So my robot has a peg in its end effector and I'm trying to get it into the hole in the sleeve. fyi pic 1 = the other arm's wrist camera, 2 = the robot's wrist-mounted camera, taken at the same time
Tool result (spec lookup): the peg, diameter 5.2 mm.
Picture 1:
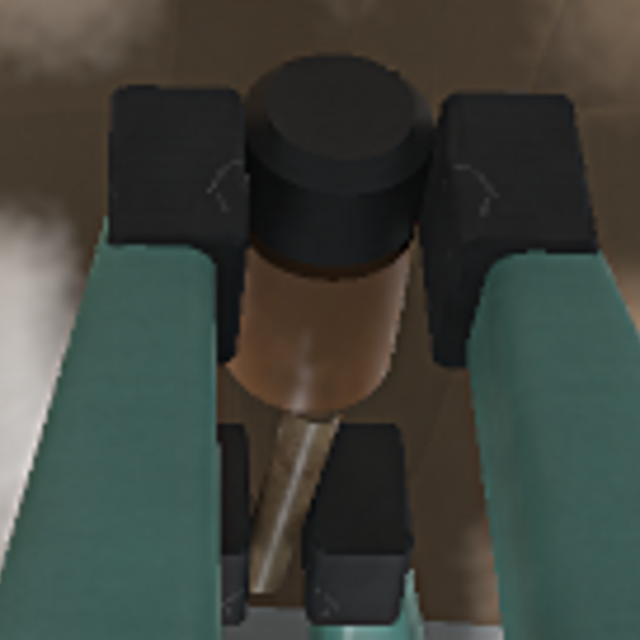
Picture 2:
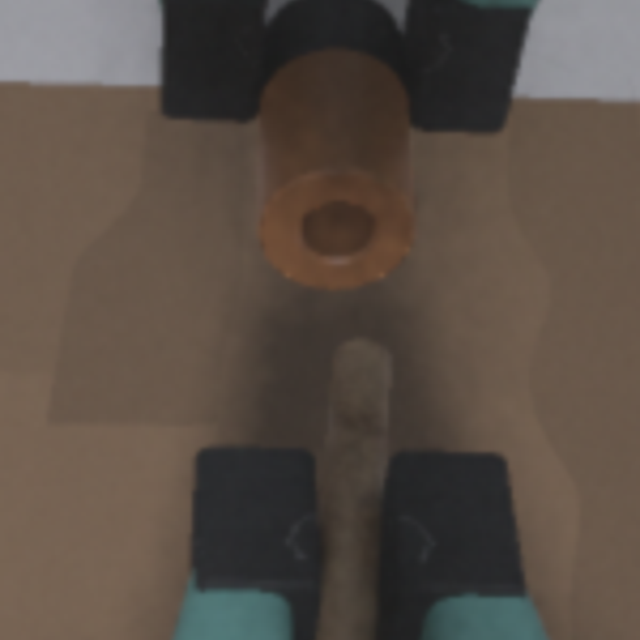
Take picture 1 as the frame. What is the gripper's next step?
Tilt the peg's rear end 5 degrees to the right and 3 degrees toward the viewer, pivoting on its tip. Shift the peg 2 mm to the left and 4 mm toward the viewer. Then guide it straight in.
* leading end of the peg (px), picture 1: (316, 398)
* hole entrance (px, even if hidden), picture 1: (306, 345)
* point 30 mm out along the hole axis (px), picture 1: (279, 527)
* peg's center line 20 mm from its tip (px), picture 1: (283, 501)
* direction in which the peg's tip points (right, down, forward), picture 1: [0.10, -0.60, -0.80]
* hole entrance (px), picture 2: (337, 233)
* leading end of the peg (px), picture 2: (362, 356)
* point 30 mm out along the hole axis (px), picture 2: (346, 475)
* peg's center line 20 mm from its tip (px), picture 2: (350, 534)
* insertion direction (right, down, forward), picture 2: [0.02, -0.80, 0.59]
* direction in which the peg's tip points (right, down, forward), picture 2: [0.10, -0.83, 0.54]
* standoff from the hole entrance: 13 mm
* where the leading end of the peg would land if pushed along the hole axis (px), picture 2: (357, 261)
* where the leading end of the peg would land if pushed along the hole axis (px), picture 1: (329, 315)

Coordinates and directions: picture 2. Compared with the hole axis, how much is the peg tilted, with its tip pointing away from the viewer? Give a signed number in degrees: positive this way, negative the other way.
-3

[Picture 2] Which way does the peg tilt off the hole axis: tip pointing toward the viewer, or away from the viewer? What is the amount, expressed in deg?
3 degrees toward

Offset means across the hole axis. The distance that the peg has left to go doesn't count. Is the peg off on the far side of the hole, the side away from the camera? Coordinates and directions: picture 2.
Yes
